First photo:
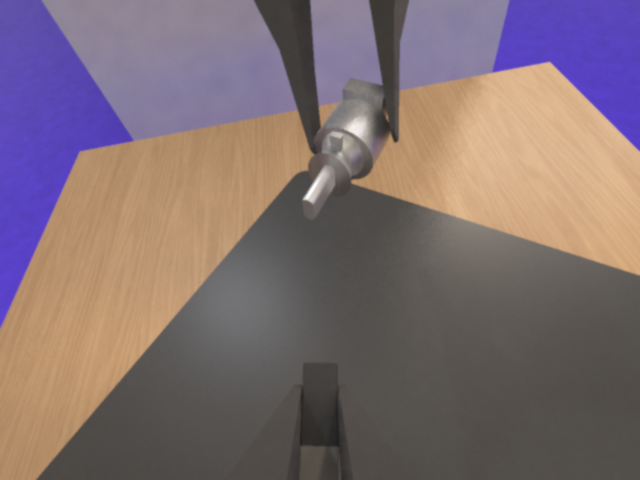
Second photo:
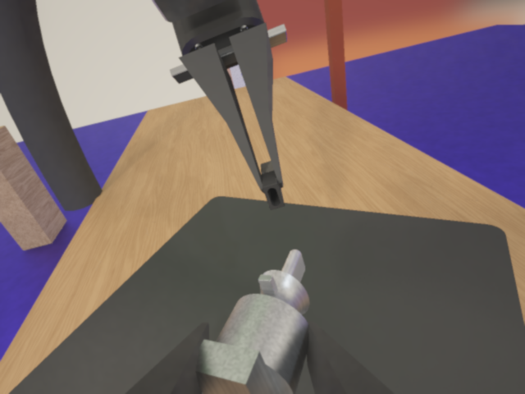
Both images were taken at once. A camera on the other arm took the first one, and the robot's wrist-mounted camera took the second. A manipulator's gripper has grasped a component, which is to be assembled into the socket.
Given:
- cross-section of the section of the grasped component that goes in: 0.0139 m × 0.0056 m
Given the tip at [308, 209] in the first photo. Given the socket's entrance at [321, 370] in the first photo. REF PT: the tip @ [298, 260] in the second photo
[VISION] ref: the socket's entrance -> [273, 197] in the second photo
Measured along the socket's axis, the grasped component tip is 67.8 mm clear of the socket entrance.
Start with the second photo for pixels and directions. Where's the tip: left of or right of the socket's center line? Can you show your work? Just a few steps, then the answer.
Tip at [298, 260], socket at [273, 197]
Gap along the axis ≈ 67.8 mm
Pushed straight in, it lands at [283, 195]
Its miss has a component of 10.0 px right
Scale that way ≈ 1.47 px/mm
Offset = 10.0 / 1.47 = 6.8 mm
=> Right

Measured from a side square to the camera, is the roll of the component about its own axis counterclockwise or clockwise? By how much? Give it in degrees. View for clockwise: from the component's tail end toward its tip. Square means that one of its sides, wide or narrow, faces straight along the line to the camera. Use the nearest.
30 deg counterclockwise

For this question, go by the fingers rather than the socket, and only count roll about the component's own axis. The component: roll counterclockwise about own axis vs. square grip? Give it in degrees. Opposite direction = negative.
18

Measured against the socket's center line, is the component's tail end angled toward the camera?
No
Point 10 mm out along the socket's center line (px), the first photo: [321, 340]
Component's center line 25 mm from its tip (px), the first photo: [332, 170]
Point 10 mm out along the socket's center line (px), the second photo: [275, 204]
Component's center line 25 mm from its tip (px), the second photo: [281, 300]
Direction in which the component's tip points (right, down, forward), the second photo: [0.37, -0.52, 0.77]
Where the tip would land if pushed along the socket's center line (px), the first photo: [300, 370]
